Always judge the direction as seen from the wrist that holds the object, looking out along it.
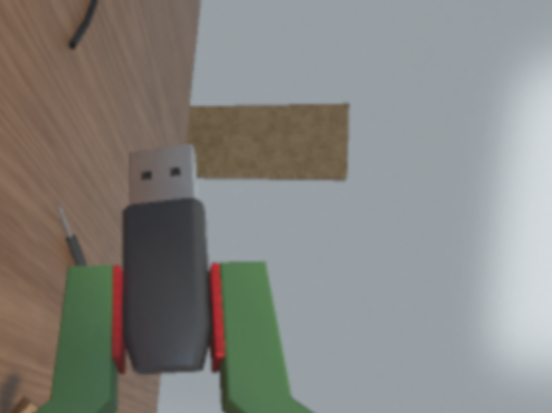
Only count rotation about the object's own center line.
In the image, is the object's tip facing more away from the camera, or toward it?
Away
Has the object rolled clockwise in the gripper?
No
